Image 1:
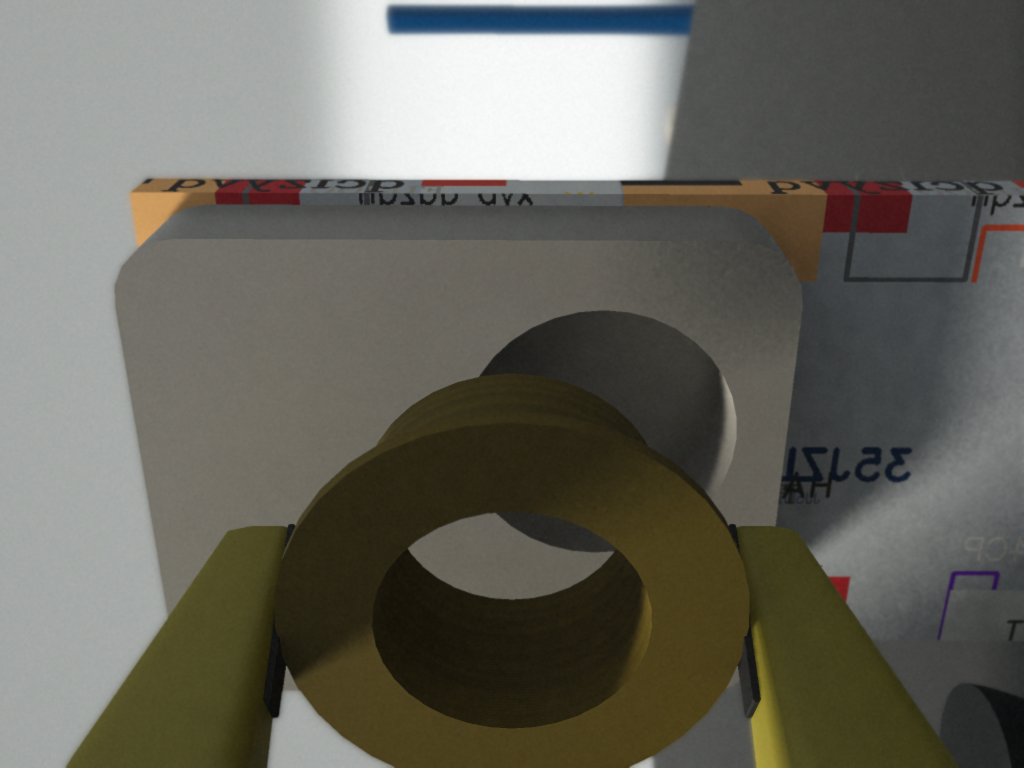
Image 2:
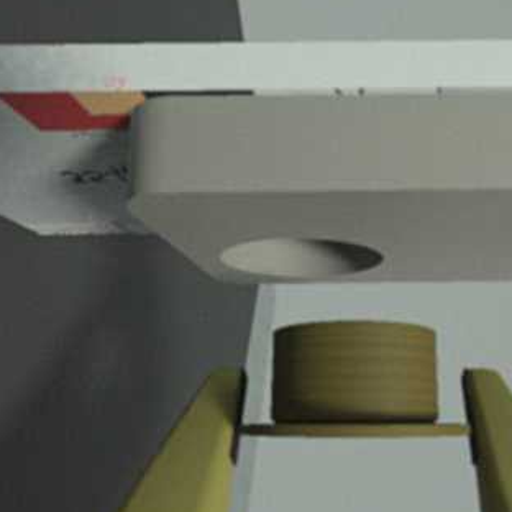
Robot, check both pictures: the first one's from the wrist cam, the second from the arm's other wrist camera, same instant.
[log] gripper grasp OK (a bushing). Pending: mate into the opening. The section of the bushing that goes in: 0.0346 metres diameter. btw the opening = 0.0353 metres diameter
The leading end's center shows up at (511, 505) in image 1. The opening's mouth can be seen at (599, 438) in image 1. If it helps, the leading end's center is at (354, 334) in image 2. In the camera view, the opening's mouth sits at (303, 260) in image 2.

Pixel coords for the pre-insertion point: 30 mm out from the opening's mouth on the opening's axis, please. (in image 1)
(616, 575)
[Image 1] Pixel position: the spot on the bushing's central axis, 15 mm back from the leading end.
(511, 589)
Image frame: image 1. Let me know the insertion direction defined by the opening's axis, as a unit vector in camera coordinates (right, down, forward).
[0.01, -0.43, 0.90]
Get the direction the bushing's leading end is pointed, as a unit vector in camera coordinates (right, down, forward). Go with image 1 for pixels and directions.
[0.00, -0.48, 0.88]
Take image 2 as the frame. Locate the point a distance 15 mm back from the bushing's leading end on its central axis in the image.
(354, 405)
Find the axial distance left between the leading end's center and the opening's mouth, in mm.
16
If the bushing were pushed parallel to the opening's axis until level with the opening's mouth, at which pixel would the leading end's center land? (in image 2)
(353, 259)
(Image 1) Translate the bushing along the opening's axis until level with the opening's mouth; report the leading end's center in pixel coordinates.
(513, 438)
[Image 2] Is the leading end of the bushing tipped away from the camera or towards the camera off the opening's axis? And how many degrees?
3 deg away
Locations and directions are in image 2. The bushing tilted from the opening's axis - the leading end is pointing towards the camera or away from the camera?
away
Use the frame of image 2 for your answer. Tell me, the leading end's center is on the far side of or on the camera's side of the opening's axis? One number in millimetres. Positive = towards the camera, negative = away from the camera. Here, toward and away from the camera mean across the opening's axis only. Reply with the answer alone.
1
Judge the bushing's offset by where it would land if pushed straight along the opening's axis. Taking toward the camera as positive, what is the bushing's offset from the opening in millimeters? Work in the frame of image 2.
1 mm
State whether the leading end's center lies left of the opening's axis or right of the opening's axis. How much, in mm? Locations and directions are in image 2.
11 mm right
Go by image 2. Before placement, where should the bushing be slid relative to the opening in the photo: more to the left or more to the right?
It should be slid more to the left.
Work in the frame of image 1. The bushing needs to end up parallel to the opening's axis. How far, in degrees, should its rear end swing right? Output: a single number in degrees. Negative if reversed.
0
